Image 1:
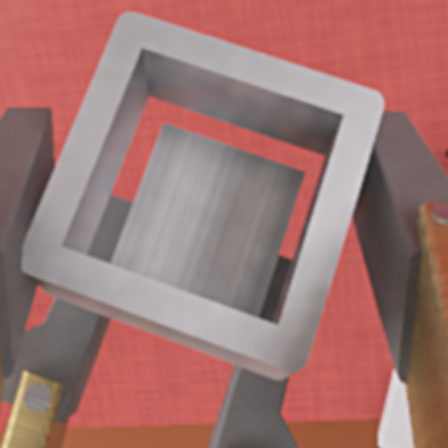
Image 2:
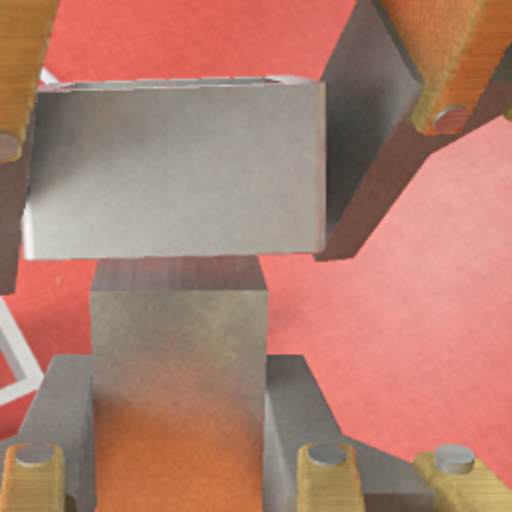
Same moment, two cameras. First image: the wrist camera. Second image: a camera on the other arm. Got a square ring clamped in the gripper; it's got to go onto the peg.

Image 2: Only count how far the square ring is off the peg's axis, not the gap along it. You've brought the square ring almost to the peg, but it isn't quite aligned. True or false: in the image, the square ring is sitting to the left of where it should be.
True

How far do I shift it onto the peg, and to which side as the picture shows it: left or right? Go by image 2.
0.7 mm to the right

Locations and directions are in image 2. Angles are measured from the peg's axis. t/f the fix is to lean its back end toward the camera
true

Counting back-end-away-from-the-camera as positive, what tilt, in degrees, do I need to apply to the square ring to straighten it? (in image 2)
-4 degrees
